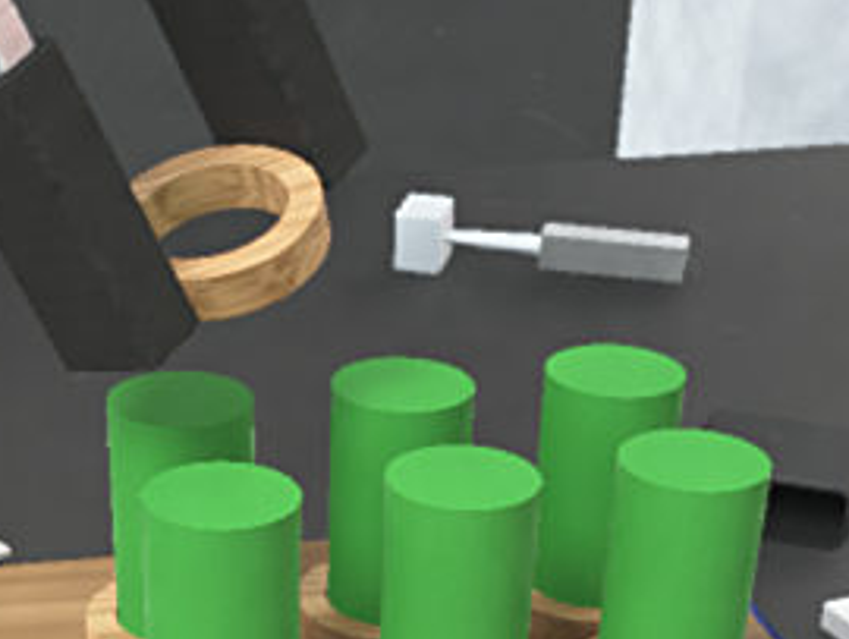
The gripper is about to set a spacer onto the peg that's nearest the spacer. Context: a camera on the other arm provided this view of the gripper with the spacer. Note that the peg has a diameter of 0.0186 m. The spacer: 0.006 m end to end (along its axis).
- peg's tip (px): x=180, y=398
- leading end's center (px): x=221, y=254
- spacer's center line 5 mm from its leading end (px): x=212, y=218
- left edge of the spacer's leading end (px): x=114, y=273
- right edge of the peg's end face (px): x=253, y=398
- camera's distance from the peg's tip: 26.8 cm
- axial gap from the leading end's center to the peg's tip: 18.2 mm
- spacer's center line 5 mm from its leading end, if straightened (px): x=221, y=212
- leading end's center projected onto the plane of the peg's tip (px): x=223, y=397

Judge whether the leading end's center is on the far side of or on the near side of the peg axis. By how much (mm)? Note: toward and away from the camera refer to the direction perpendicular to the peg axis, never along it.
far side, 0.4 mm

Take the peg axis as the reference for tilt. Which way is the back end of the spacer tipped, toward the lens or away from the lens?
Toward the lens

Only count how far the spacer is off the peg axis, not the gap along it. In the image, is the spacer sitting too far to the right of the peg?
Yes

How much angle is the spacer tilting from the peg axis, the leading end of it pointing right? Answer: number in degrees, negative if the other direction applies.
+12

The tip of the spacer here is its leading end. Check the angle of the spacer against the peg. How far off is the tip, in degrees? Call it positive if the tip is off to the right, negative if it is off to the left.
+12°
